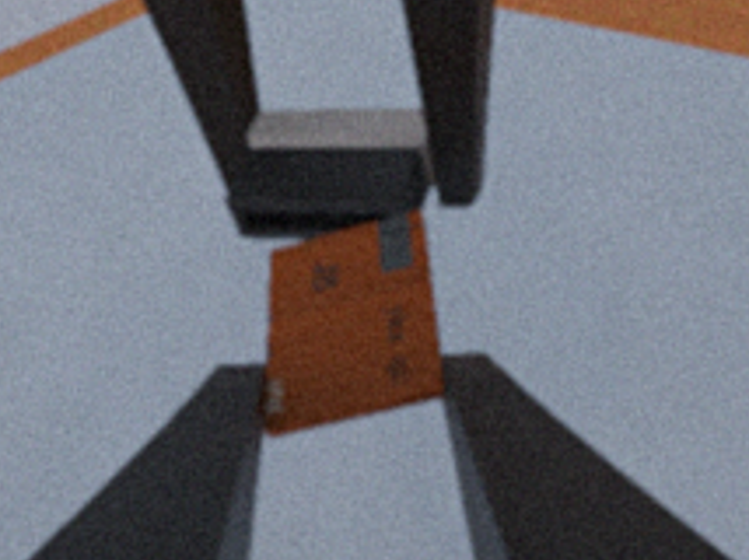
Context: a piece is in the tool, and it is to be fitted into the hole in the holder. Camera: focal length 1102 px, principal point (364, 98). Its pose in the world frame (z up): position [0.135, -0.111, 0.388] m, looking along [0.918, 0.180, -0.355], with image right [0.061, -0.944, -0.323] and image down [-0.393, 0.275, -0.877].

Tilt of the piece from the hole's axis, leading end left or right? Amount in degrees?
left, 18.3°
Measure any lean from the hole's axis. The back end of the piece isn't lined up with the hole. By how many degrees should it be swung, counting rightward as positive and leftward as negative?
-18.3°
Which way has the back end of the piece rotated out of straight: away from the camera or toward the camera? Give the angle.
Toward the camera, 7.6°
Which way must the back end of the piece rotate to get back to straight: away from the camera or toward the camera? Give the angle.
Away from the camera, 7.6°
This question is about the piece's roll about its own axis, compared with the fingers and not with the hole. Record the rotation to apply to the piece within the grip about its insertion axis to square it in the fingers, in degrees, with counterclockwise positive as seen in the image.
-17.0°
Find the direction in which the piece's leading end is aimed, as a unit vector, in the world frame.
[0.96, 0.01, 0.29]
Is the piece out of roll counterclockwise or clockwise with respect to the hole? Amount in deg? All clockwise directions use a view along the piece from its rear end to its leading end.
counterclockwise, 2.9°
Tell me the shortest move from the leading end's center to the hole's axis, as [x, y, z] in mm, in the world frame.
[4.4, 10.2, -4.5]
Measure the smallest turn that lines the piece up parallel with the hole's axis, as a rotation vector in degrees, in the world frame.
[5, 5, -18]
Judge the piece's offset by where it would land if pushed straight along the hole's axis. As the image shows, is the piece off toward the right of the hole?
Yes
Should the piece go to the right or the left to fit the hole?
It should go to the left.
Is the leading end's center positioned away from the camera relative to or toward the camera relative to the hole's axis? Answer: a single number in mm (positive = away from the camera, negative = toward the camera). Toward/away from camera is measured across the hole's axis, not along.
-10.8
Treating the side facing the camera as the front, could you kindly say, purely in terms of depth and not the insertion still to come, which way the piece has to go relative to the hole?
Toward the back
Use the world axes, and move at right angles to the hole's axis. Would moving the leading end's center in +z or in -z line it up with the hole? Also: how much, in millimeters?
-z, 4.5 mm
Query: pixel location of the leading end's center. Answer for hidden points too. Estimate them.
(346, 233)
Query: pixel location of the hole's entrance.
(314, 223)
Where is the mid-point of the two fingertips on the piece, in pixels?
(352, 374)
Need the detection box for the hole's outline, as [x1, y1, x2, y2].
[240, 212, 391, 235]
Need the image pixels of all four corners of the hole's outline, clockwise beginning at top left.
(240, 212), (385, 216), (391, 235), (247, 230)
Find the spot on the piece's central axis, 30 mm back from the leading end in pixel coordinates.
(354, 402)
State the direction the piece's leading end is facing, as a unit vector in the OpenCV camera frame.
[-0.04, -0.63, 0.78]
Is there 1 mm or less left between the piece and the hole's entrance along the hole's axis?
no
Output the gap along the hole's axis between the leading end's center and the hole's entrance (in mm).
8.2 mm
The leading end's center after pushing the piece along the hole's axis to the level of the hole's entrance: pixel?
(363, 196)
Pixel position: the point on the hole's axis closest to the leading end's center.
(297, 260)
